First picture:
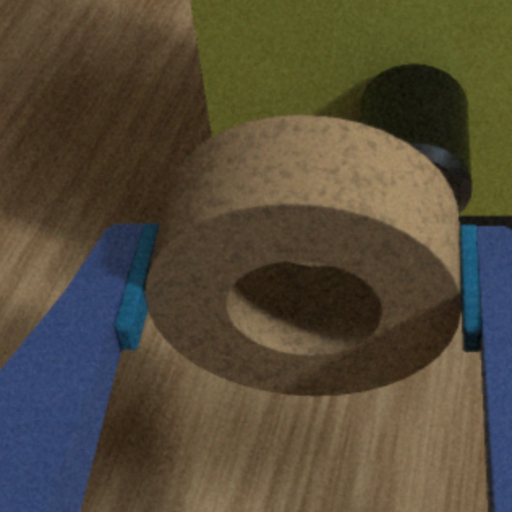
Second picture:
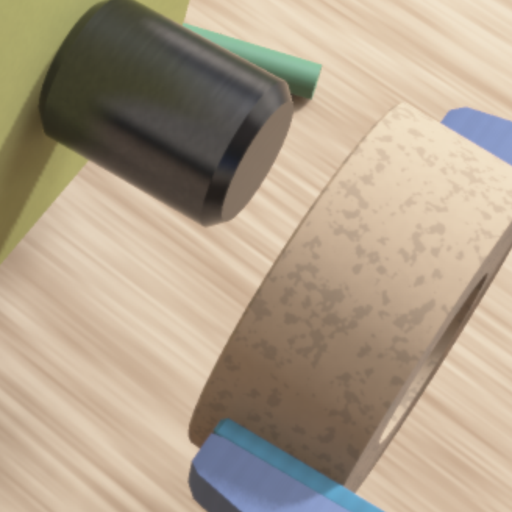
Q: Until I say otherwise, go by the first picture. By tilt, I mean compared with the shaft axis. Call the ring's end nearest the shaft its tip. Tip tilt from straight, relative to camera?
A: 5° toward the camera.
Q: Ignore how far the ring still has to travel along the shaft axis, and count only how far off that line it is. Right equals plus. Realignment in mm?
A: 13.2 mm
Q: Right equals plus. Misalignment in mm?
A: -13.2 mm
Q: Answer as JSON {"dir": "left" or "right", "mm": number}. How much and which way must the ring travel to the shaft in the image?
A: {"dir": "right", "mm": 13.2}
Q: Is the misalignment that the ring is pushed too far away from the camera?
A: No
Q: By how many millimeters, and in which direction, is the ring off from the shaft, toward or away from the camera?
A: 4.4 mm toward the camera
